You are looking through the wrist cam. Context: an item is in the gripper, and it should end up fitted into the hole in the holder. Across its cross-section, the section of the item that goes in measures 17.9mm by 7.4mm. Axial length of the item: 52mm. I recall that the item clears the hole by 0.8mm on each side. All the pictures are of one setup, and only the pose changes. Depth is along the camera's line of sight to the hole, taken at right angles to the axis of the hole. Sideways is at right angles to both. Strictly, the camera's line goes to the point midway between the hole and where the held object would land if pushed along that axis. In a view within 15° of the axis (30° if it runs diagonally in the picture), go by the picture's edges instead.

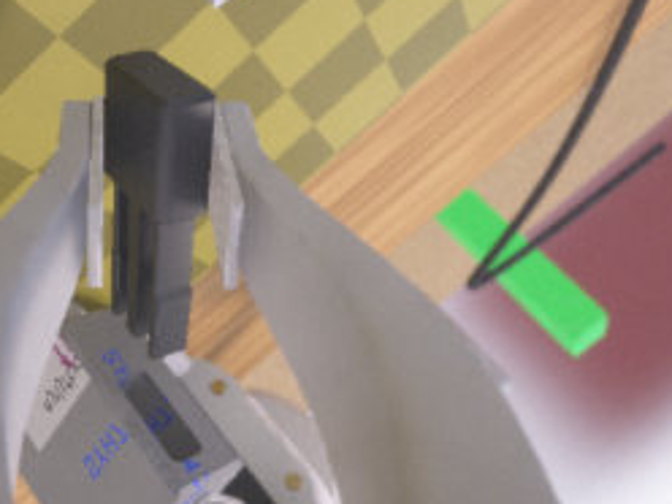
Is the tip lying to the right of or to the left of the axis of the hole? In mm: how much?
Left, 11 mm

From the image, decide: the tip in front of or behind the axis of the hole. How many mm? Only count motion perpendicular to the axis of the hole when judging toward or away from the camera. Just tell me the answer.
Behind, 5 mm

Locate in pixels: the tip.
(148, 329)

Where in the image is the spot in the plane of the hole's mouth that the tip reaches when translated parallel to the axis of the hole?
(123, 362)

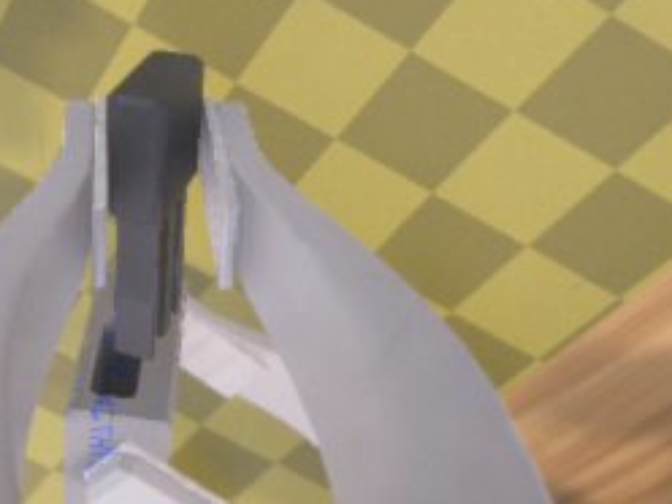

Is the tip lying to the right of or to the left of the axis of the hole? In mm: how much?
Right, 5 mm

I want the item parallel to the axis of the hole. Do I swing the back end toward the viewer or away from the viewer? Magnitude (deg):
Toward, 6°

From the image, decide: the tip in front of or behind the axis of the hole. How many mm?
In front, 1 mm

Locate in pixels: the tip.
(148, 329)

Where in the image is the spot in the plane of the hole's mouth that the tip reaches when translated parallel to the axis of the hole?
(145, 363)

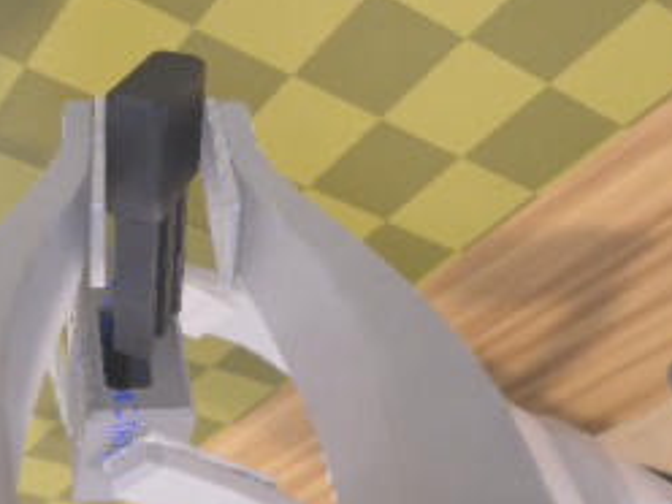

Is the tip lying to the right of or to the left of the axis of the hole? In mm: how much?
Right, 4 mm

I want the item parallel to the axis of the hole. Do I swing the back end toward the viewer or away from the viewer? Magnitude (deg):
Toward, 14°

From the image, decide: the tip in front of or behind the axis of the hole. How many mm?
Behind, 3 mm

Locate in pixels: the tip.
(148, 329)

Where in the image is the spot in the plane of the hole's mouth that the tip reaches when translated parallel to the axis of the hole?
(146, 336)

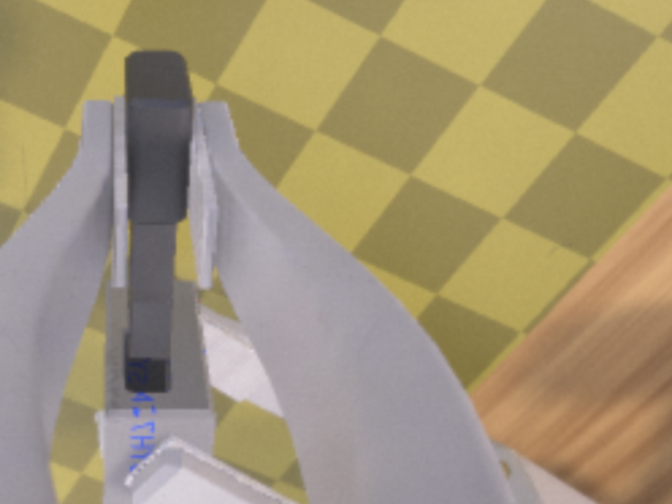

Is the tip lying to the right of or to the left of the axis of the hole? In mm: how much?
0 mm

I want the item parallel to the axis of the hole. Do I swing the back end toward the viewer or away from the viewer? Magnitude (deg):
0°

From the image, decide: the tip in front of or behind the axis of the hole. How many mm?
0 mm

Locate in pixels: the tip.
(147, 329)

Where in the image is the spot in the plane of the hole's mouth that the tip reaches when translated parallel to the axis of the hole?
(146, 356)

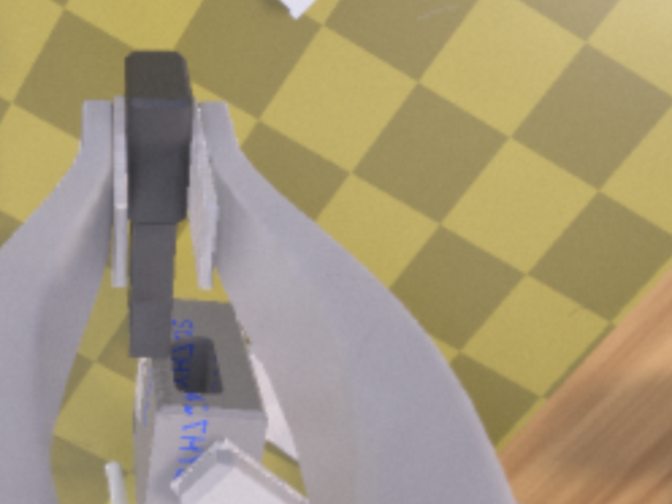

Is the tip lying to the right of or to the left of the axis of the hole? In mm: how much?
Left, 10 mm

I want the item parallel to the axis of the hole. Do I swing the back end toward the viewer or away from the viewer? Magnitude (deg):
Away, 9°

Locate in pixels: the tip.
(147, 329)

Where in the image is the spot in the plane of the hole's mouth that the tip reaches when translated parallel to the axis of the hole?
(144, 358)

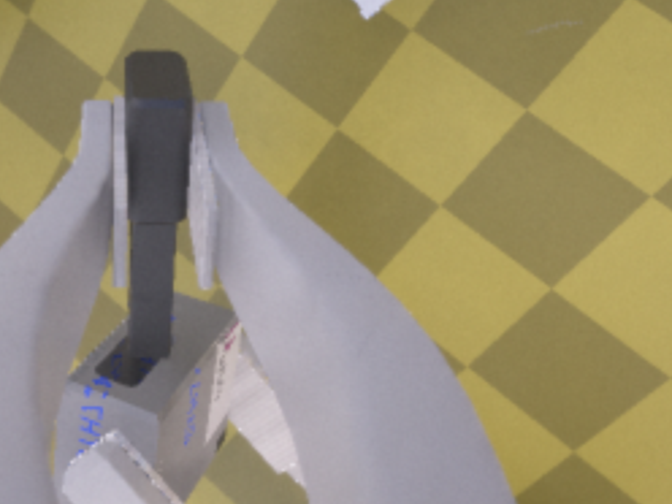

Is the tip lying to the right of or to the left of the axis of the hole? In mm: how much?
Right, 2 mm

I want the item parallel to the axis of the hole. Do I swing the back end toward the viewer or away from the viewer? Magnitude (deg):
Away, 6°

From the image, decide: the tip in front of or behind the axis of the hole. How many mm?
Behind, 3 mm

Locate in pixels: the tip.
(147, 329)

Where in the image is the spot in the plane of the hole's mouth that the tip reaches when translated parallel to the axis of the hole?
(146, 345)

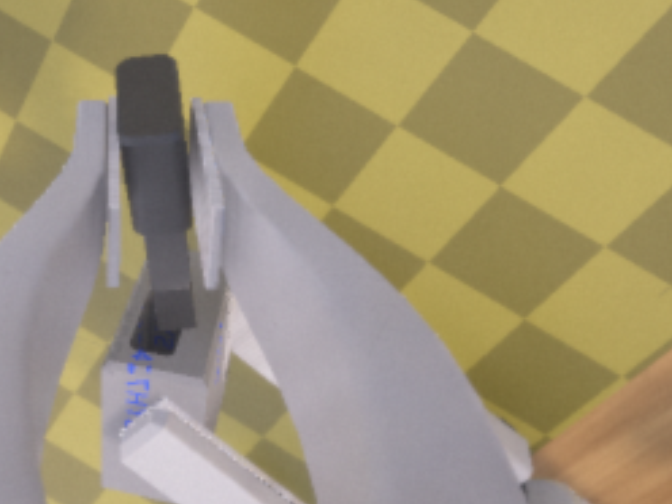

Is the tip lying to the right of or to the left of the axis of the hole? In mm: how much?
Right, 2 mm

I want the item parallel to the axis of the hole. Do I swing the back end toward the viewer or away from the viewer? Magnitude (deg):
Away, 14°

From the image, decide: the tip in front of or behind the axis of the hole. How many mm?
Behind, 4 mm

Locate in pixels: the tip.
(174, 296)

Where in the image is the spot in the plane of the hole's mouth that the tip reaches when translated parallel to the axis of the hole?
(173, 307)
